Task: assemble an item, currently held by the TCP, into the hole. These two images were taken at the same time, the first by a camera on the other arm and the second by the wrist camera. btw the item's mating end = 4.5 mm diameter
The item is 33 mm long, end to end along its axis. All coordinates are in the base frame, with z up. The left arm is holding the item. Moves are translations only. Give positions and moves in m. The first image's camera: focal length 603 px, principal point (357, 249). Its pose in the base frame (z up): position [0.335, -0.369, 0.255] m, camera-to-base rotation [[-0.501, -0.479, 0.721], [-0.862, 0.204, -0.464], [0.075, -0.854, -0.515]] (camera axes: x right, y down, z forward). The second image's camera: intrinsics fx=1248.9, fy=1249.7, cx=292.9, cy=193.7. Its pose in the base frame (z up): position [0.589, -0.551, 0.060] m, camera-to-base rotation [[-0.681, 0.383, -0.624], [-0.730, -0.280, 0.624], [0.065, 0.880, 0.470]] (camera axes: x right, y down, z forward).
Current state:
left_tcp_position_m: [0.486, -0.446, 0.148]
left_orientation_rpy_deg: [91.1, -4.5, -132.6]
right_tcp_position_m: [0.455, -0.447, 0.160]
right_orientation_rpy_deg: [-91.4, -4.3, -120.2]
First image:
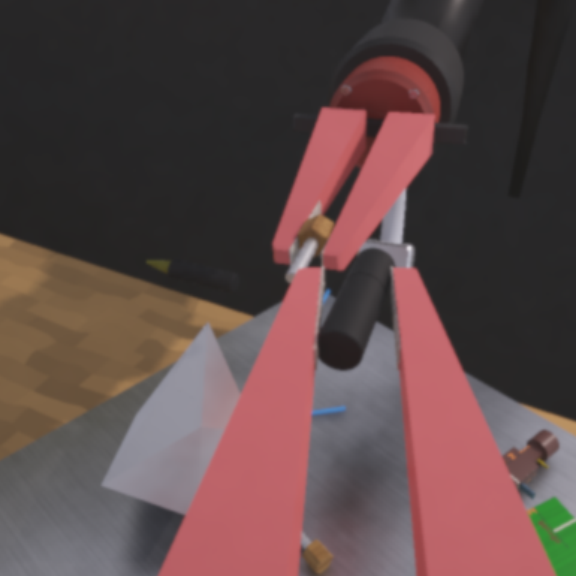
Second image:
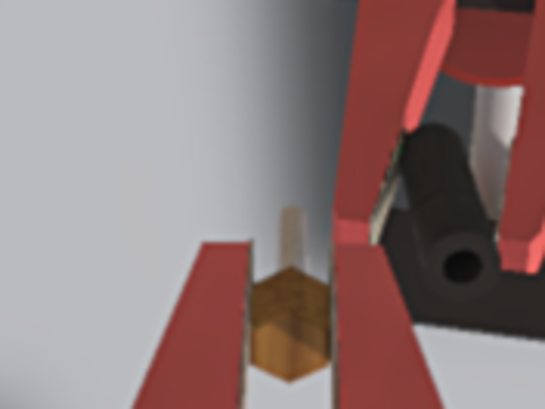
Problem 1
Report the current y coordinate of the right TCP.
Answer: -0.447
